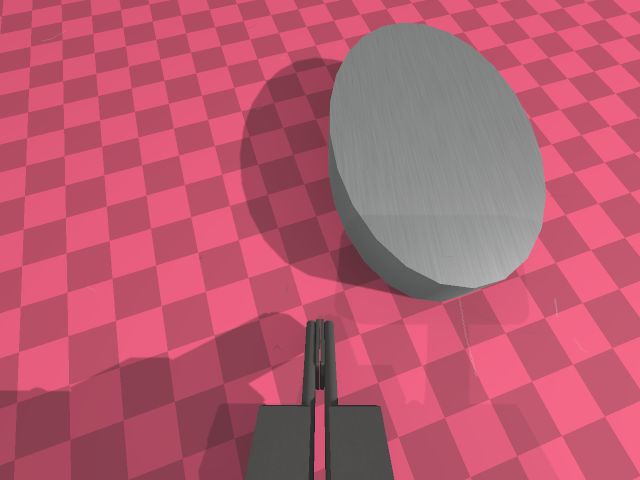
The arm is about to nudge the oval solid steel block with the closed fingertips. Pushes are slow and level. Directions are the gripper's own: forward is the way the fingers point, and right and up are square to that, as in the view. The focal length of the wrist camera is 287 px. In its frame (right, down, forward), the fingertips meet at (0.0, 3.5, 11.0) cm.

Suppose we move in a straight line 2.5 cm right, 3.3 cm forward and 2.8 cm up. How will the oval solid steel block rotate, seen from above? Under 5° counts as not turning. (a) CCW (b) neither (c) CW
b

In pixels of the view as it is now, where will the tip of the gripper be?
(377, 228)
